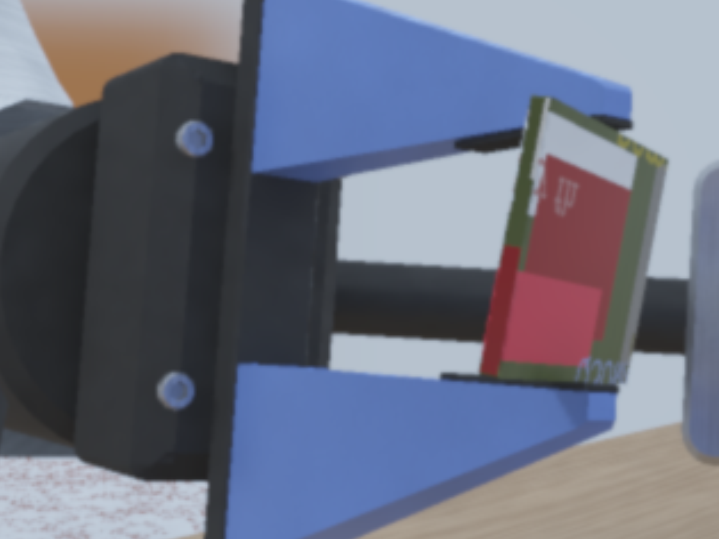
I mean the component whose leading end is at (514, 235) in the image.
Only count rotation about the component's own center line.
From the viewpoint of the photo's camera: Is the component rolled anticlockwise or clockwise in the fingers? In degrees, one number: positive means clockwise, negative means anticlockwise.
8
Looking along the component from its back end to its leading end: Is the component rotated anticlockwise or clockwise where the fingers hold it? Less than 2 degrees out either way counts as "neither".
anticlockwise
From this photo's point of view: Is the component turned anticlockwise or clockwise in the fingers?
clockwise
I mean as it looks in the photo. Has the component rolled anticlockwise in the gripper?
no
